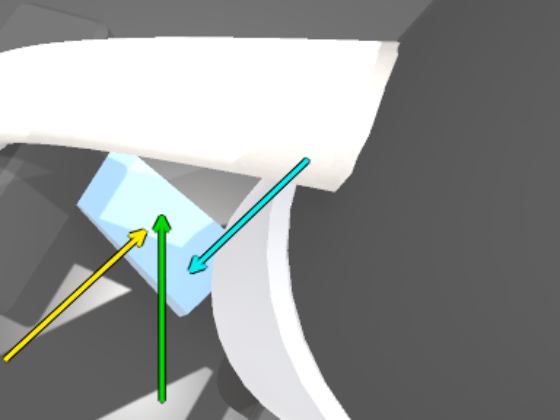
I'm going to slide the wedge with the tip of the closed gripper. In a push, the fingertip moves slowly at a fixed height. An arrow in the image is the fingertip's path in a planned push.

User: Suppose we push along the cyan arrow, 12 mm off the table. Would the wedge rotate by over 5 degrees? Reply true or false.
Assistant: true
